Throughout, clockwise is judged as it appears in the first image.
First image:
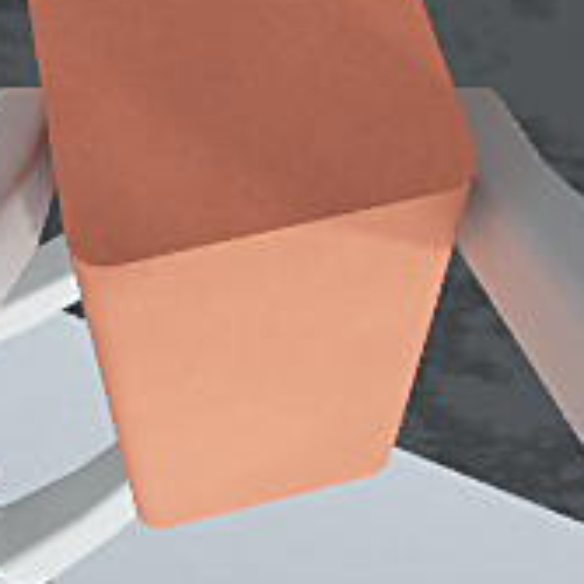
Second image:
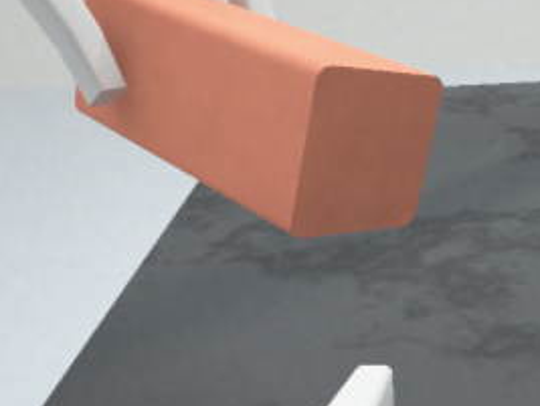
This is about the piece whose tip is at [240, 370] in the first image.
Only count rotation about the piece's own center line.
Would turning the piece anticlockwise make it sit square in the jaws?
no
